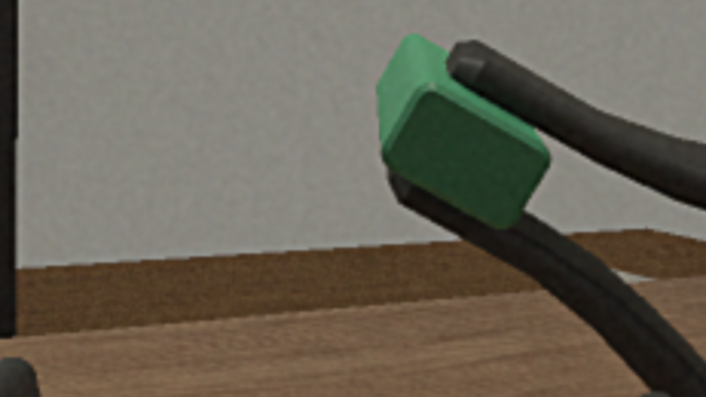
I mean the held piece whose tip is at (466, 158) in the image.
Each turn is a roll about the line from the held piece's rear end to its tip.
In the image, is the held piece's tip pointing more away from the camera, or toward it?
Toward
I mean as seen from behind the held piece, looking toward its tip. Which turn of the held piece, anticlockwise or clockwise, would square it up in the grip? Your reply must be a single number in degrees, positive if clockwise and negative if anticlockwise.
0
